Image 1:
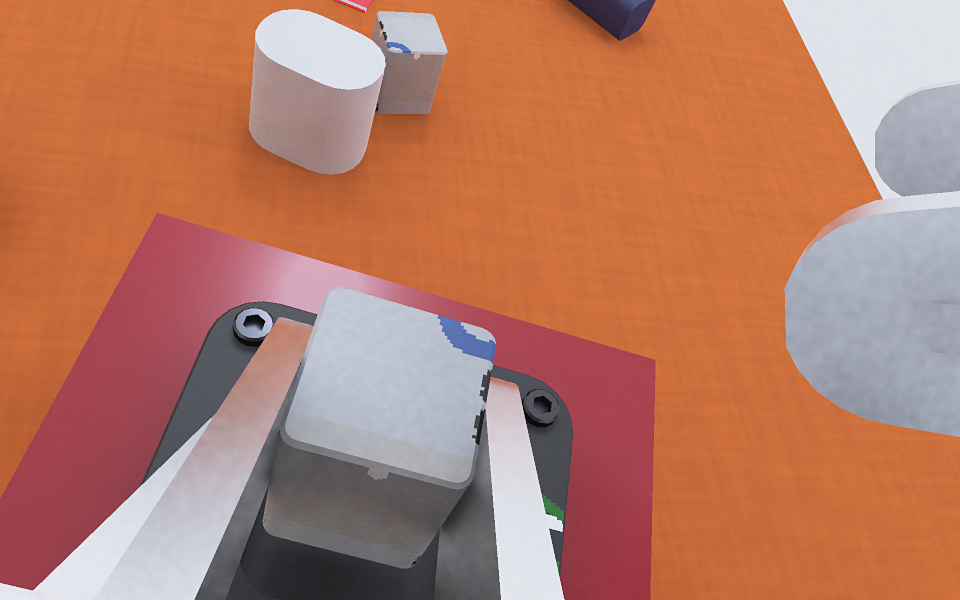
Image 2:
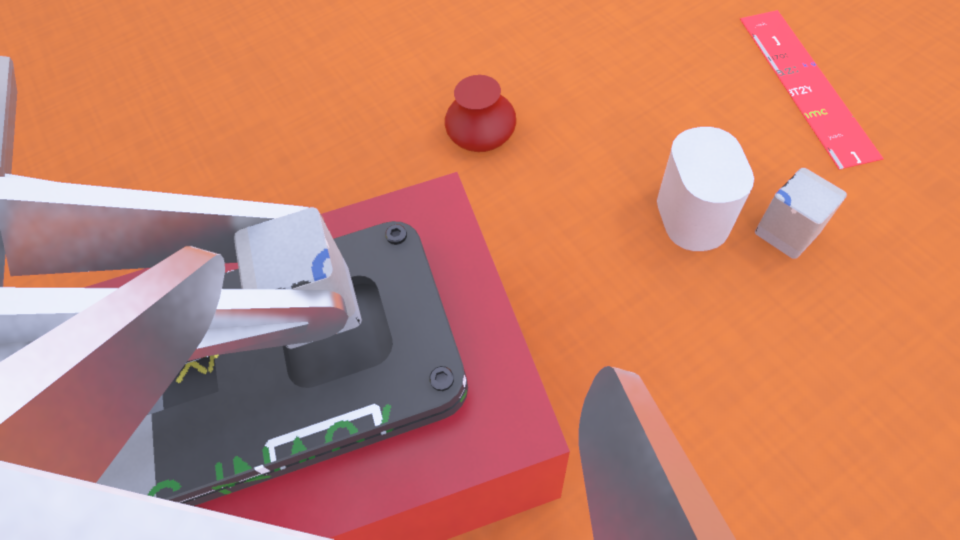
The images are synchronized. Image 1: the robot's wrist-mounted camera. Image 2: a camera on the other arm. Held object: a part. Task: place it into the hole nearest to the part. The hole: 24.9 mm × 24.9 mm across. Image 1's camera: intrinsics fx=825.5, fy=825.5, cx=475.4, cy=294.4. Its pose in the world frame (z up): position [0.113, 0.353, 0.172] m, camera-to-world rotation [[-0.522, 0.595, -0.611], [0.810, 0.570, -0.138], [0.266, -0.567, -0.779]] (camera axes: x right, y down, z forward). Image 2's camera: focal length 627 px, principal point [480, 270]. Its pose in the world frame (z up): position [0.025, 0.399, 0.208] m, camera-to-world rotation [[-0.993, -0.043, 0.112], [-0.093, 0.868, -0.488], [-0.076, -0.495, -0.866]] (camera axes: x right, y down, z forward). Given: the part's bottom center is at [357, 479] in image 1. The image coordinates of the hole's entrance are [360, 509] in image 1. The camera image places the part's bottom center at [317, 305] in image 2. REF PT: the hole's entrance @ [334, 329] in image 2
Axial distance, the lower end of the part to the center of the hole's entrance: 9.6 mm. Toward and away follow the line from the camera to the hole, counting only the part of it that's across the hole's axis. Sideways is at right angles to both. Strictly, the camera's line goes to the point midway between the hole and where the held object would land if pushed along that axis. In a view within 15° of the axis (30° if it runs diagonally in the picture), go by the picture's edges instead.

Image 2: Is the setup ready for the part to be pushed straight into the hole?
Yes. It's lined up and straight, so guide it straight in.
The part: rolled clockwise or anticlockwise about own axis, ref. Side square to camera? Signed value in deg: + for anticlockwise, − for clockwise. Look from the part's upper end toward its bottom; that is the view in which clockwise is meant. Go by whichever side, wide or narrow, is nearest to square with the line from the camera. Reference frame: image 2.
-18.1
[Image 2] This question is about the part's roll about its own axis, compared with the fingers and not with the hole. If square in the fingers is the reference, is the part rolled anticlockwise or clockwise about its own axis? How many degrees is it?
0.0 deg
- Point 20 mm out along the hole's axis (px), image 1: [391, 439]
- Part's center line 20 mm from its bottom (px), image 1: [390, 396]
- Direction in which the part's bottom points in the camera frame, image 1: [-0.27, 0.56, 0.78]
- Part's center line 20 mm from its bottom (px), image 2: [287, 260]
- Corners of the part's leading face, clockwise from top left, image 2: [276, 286], [345, 264], [361, 324], [288, 349]
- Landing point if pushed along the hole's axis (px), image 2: [330, 323]
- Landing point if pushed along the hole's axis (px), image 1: [345, 510]
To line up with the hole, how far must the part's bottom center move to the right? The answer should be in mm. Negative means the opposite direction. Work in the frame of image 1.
2
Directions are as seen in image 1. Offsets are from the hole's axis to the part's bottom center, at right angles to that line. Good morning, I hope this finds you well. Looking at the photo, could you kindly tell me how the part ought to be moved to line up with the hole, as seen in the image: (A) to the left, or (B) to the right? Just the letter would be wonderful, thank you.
B
